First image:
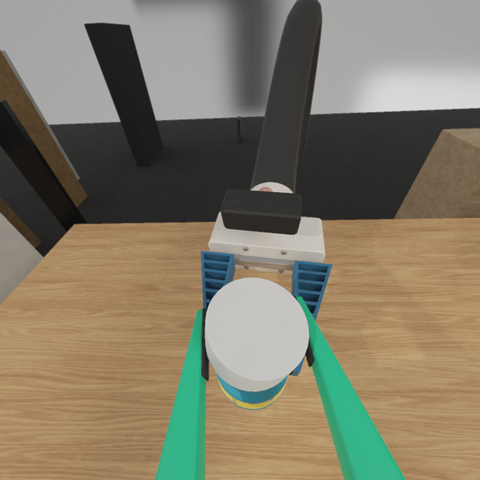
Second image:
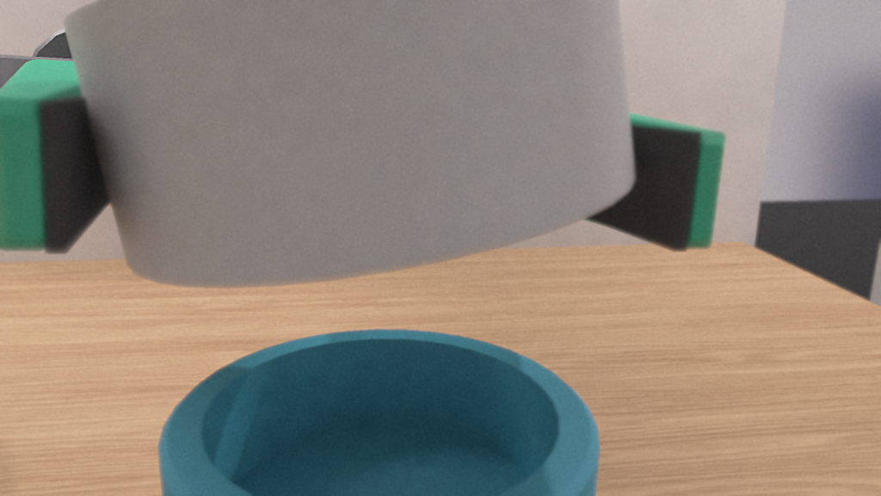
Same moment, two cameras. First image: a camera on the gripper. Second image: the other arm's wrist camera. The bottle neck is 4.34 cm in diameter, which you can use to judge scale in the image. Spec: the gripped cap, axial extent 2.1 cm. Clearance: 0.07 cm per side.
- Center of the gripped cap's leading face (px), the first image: [250, 337]
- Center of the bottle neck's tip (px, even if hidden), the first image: [251, 346]
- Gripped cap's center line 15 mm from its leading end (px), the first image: [255, 326]
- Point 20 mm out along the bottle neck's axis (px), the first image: [251, 330]
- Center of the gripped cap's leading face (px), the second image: [383, 207]
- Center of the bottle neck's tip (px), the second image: [382, 409]
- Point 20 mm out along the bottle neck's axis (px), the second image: [382, 218]
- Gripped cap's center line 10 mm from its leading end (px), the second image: [365, 106]
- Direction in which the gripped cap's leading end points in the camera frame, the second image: [0.15, 0.96, 0.24]
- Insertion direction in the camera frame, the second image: [-0.02, 0.96, 0.28]
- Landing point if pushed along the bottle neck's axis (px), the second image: [383, 390]
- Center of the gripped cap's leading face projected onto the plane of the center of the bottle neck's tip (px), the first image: [251, 352]
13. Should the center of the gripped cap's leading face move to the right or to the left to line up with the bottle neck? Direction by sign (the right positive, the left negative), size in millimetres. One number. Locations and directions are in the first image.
0.5
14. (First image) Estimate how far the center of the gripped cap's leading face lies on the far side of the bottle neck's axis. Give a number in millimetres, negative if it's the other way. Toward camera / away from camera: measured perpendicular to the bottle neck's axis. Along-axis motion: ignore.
-4.0
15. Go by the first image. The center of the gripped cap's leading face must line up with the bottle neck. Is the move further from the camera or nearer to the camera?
Further
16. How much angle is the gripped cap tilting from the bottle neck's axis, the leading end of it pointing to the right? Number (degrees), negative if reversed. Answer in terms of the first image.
-9
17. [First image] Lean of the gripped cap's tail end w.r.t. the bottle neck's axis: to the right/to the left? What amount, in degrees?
Right, 9°
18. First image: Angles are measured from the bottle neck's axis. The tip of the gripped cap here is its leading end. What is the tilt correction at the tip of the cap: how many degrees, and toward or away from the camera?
4° toward the camera
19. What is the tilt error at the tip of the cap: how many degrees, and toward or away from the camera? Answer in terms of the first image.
4° away from the camera
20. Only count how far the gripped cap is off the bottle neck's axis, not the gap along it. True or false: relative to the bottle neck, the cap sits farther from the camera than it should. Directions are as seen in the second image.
True
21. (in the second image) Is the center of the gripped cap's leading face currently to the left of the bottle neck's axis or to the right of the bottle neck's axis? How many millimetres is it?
Right, 0.1 mm
